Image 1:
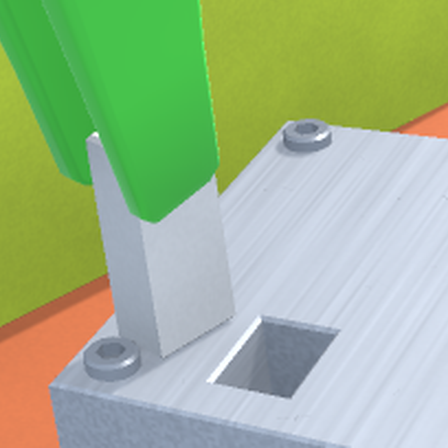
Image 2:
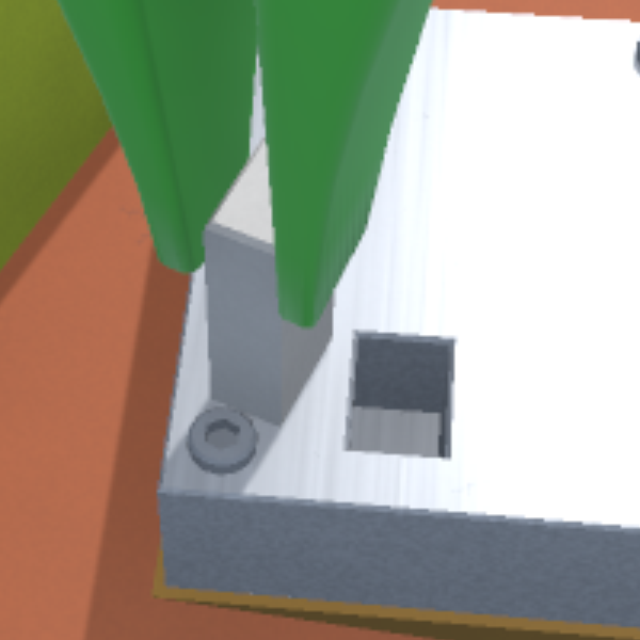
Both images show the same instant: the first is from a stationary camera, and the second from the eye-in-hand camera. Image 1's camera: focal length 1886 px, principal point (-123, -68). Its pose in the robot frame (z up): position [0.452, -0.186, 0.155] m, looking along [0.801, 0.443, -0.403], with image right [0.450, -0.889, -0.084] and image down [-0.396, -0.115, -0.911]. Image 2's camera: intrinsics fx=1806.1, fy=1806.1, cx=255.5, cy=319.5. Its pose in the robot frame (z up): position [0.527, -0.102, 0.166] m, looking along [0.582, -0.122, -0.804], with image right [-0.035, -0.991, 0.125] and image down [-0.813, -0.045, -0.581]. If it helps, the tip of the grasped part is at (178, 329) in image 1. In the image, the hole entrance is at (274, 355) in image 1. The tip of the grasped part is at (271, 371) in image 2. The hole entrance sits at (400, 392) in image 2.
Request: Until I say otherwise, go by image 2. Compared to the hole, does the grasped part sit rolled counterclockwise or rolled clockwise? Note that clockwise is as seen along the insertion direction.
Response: clockwise

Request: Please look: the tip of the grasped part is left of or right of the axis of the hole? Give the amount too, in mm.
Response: 12.5 mm left

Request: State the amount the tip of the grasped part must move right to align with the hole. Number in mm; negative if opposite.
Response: 12.5

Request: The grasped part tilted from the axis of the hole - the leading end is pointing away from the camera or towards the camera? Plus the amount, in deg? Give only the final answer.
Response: 0°

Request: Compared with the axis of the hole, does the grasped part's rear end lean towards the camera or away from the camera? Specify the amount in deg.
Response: 0°

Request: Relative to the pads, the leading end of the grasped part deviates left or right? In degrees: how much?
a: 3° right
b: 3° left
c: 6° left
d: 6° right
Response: d

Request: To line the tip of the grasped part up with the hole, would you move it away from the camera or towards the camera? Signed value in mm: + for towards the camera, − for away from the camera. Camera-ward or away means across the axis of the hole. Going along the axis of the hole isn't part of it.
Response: 1.5

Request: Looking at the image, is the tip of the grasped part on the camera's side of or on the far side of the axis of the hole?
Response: far side
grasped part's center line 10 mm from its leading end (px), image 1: (166, 254)
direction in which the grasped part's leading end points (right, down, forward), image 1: [0.19, 0.93, 0.33]
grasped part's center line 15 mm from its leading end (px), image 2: (272, 276)
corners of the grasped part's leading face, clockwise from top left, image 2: (266, 321), (324, 344), (277, 424), (218, 399)
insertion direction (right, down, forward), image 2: [0.00, 0.60, 0.80]
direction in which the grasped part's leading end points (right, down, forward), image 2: [0.00, 0.60, 0.80]
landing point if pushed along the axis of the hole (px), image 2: (271, 372)
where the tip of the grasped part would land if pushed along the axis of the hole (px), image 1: (178, 330)

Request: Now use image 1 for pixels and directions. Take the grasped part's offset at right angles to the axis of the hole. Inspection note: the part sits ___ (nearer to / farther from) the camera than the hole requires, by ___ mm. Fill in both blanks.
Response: Farther from, 7.3 mm

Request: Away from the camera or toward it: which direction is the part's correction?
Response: Toward the camera.
